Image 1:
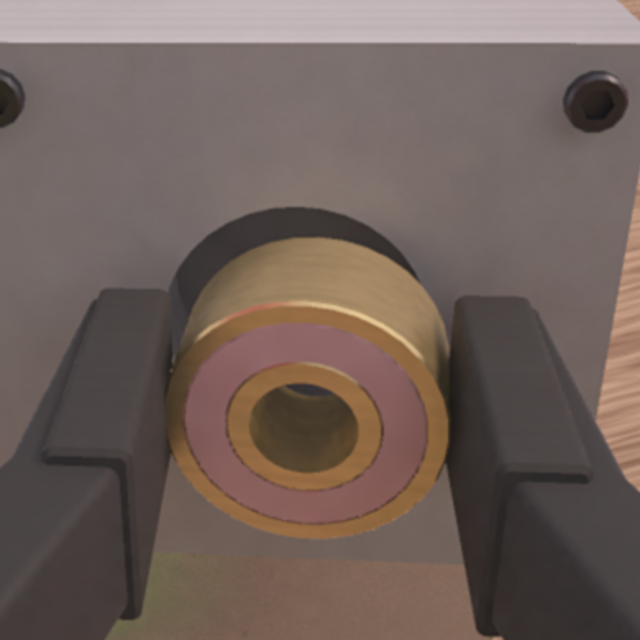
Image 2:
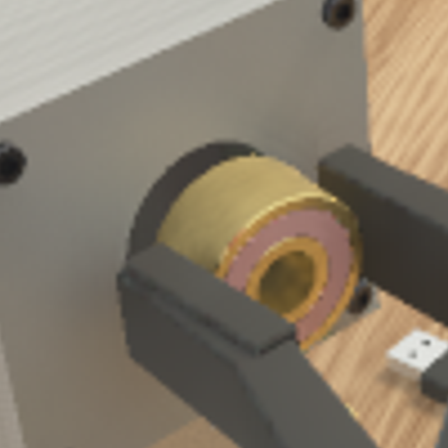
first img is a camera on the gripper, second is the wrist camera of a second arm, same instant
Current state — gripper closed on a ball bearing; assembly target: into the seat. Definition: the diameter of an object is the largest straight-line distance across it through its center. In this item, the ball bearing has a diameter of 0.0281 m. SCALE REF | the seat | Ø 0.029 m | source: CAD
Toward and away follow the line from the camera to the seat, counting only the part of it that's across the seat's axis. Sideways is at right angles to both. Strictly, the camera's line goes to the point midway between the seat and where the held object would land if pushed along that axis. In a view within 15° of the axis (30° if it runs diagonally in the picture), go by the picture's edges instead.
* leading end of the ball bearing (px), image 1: [314, 355]
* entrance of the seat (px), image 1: [294, 328]
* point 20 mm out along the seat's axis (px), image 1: [292, 432]
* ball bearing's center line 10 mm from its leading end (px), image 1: [306, 407]
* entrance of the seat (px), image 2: [205, 232]
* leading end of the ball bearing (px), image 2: [232, 242]
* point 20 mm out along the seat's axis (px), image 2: [295, 286]
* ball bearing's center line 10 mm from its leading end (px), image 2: [271, 272]
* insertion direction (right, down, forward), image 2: [-0.71, -0.41, 0.57]
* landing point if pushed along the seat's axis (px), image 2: [218, 234]
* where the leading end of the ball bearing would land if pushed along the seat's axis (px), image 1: [314, 340]
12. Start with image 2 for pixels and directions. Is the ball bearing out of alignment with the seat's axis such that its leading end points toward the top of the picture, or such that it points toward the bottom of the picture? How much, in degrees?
up, 5°
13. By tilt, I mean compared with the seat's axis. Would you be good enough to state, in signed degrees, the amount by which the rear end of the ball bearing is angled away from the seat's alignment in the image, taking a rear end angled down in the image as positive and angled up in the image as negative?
+5°
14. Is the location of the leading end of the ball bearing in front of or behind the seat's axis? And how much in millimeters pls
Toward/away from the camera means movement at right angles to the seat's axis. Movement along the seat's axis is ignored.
behind, 2.6 mm
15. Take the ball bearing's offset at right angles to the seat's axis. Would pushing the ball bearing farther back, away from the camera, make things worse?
Yes
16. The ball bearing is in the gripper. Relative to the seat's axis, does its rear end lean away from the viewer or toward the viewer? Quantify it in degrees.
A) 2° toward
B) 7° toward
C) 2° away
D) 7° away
A
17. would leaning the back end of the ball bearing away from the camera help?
yes
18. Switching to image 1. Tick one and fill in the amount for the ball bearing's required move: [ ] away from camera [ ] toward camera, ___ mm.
Toward camera, 1.5 mm
